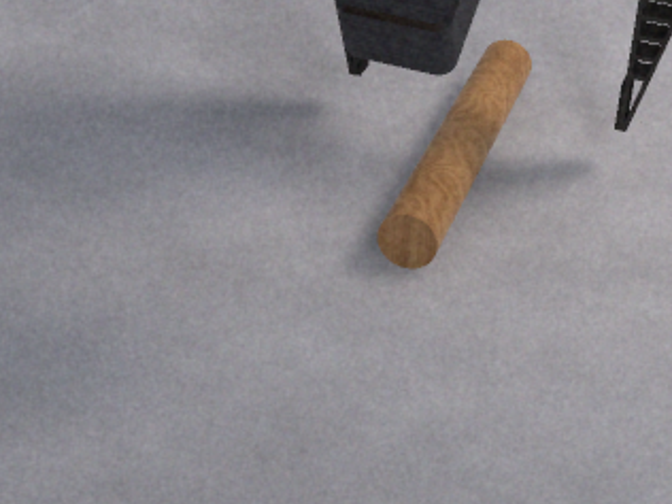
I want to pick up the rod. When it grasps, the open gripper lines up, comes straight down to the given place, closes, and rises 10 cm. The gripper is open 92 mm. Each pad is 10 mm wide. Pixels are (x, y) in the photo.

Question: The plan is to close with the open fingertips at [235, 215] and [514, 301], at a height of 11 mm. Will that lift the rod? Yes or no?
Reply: No
